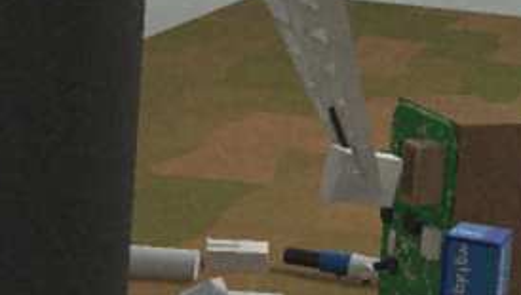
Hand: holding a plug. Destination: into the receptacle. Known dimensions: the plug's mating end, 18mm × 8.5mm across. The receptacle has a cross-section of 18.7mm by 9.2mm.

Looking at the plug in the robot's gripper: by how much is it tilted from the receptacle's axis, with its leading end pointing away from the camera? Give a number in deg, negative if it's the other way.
7.0
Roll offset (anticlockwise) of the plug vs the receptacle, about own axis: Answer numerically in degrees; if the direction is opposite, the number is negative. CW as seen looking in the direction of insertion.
-1.5
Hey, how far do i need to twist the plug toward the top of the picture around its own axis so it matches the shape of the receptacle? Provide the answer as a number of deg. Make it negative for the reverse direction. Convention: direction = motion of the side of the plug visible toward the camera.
1.5
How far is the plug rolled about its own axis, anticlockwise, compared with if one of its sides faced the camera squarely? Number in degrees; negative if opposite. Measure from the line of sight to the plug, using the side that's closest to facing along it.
-11.9
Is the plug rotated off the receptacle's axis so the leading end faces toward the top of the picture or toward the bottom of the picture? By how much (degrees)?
Down, 7.9°
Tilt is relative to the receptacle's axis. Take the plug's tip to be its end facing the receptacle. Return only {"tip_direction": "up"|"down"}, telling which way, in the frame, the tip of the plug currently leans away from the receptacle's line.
{"tip_direction": "down"}
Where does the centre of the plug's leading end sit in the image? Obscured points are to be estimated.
(392, 180)
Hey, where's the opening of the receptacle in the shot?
(408, 172)
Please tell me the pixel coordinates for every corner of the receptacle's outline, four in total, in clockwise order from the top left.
(405, 145), (415, 150), (411, 199), (400, 193)
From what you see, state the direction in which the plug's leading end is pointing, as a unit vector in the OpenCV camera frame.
[0.80, 0.23, 0.56]
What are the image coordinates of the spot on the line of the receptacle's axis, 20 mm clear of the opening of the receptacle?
(360, 174)
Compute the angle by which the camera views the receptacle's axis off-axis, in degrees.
63.5°
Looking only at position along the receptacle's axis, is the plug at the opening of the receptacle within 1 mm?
No
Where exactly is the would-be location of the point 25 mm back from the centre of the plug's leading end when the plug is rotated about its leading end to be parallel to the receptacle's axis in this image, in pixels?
(331, 183)
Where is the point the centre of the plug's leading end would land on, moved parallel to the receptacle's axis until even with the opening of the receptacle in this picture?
(413, 180)
